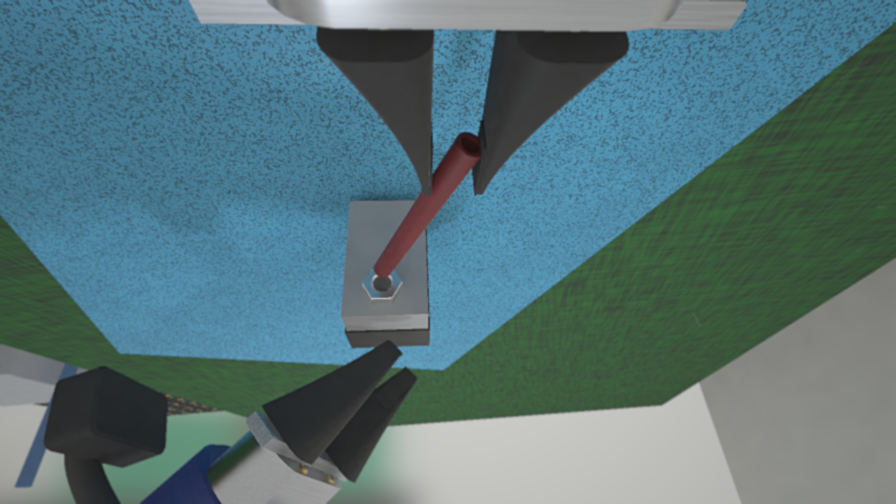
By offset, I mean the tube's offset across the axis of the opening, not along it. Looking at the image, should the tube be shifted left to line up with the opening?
Yes
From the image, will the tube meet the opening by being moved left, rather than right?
Yes
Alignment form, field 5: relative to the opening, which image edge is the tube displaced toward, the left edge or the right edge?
Right edge
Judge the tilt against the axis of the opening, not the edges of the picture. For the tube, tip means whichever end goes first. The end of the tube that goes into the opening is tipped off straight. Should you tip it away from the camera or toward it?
toward
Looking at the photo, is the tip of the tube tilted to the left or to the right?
To the left.
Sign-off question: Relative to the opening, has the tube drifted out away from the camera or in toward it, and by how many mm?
Out away from the camera, 1 mm
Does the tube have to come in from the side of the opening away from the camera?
Yes
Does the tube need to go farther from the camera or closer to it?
Closer to the camera, by 1 mm.
